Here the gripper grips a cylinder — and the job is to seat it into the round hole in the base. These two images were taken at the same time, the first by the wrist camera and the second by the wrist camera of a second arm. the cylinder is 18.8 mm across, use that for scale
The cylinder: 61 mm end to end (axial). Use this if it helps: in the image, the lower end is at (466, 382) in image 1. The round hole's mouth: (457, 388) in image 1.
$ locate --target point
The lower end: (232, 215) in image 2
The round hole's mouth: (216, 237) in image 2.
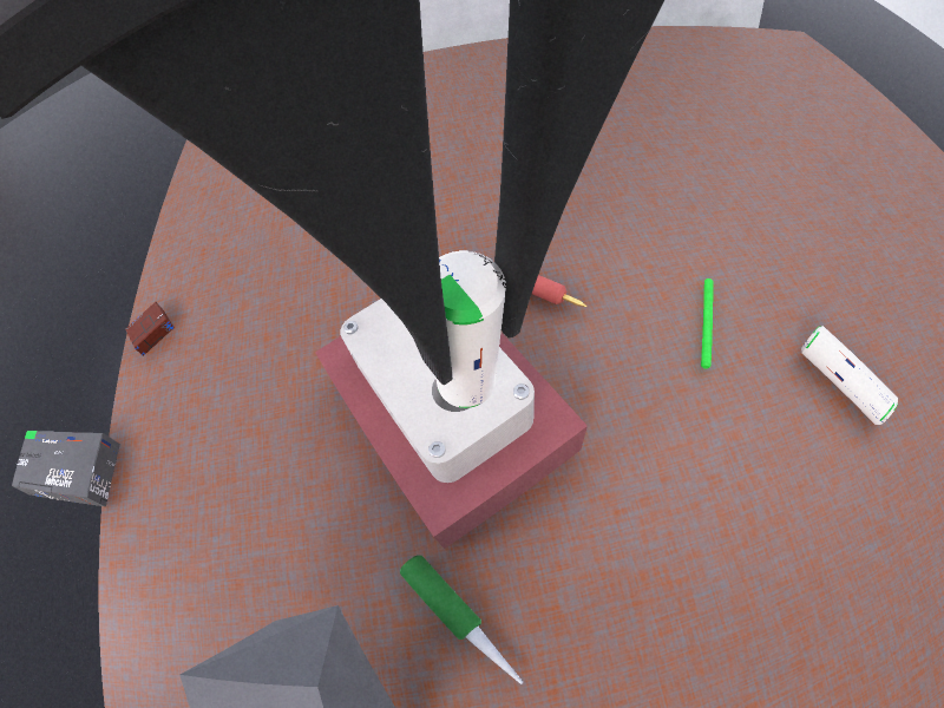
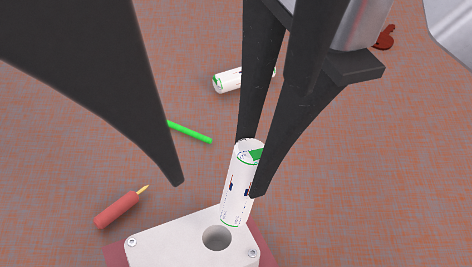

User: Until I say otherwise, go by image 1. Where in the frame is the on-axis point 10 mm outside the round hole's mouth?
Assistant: (453, 375)

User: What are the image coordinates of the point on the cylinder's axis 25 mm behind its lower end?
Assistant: (465, 350)

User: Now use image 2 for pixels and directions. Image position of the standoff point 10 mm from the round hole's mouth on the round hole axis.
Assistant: (217, 229)

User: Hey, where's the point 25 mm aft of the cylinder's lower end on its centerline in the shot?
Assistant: (240, 190)

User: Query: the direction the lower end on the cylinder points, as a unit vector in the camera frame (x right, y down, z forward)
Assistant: [-0.17, 0.70, 0.69]

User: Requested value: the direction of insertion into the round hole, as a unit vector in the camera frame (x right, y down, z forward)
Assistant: [-0.03, 0.66, 0.75]

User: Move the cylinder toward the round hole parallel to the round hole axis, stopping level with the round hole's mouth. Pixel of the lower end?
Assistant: (231, 232)

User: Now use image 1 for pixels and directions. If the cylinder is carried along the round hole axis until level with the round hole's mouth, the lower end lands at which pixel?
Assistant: (472, 408)

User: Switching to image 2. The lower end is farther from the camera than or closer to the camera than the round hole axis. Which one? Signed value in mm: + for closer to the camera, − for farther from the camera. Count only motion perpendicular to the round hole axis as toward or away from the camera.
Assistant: -4

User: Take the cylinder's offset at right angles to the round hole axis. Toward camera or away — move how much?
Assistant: 4 mm toward the camera.

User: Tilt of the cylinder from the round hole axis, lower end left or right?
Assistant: Left

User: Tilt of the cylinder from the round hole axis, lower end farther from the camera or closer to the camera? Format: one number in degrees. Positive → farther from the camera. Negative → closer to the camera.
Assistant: -4

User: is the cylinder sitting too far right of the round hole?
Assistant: yes

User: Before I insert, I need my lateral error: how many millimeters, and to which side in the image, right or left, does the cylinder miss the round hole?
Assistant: 9 mm, right

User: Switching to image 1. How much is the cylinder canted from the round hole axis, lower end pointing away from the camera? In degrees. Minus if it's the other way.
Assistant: 8

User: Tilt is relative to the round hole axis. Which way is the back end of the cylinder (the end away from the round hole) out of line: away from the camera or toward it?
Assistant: Toward it
